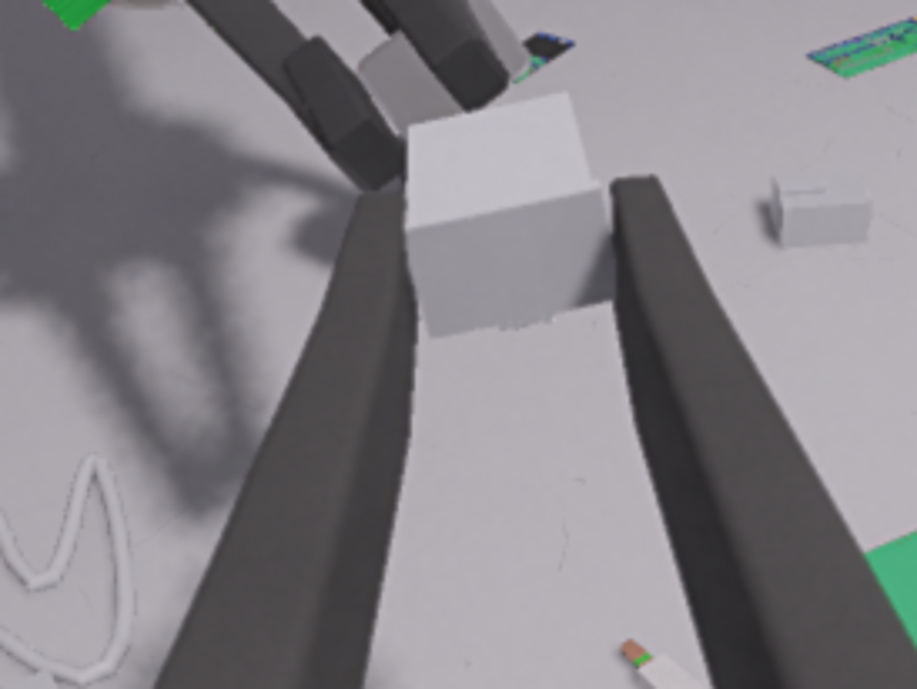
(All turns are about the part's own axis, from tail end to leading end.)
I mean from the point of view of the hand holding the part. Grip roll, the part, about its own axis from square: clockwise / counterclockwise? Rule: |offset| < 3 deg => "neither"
counterclockwise
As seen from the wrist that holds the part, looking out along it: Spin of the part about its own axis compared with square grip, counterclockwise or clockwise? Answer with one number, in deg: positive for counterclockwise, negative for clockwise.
+9
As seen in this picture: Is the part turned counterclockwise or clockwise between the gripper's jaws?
counterclockwise
